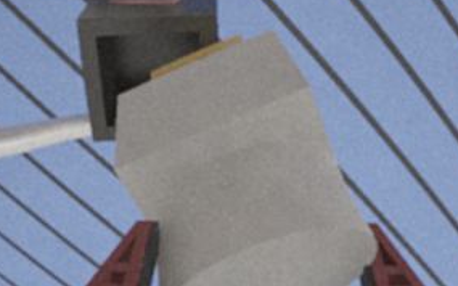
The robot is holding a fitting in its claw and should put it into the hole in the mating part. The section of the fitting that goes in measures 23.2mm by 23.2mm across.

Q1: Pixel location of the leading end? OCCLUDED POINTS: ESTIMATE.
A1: (210,82)

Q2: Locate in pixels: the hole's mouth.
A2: (150,80)

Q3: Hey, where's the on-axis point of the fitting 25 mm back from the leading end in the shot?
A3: (223,128)

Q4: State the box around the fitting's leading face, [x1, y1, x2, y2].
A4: [165, 40, 253, 123]

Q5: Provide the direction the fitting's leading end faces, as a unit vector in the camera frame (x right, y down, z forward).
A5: [-0.21, -0.59, 0.78]

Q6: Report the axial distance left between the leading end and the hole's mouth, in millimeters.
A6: 3

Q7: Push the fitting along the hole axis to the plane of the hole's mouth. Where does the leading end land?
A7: (210,78)

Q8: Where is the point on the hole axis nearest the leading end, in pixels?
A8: (149,84)

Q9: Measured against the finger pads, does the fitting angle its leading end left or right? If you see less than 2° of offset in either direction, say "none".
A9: left

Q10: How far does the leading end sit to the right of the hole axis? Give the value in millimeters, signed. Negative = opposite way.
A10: 16

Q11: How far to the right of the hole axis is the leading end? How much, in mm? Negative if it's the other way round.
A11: 16

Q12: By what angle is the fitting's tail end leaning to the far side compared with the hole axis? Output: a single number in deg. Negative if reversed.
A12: -1

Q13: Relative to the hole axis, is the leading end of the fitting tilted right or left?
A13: left

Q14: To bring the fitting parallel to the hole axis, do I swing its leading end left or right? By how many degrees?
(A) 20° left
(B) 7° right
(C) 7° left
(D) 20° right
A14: B

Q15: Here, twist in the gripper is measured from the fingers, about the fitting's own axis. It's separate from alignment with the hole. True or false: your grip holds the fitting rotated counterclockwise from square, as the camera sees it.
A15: True

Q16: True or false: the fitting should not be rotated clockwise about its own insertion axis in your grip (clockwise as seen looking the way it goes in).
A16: False

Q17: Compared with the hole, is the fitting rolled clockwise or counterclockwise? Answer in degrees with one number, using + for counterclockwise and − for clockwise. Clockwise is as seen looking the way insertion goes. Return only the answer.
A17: 21

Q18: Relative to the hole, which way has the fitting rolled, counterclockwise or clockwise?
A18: counterclockwise
